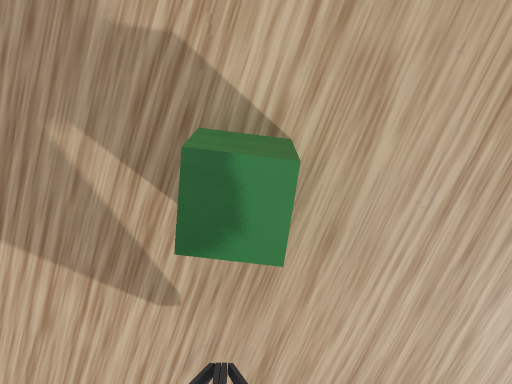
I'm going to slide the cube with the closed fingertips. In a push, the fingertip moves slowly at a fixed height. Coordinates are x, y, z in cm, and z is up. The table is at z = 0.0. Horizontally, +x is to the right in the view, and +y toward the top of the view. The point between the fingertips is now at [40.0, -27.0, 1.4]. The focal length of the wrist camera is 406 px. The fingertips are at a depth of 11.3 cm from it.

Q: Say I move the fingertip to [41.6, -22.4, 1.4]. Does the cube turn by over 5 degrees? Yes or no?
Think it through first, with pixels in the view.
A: The push goes from [221, 368] to [281, 215].
In the view, it goes mostly up.
The center of mass is at [237, 192].
The push's line passes right of the center of mass.
Pushing up, right of the center of mass, turns it counterclockwise.
Answer: Yes

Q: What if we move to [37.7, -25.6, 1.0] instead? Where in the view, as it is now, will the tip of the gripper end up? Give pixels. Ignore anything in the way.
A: [136, 316]

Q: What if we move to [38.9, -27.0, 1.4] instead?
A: [182, 368]

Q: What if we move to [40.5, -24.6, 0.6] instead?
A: [237, 277]
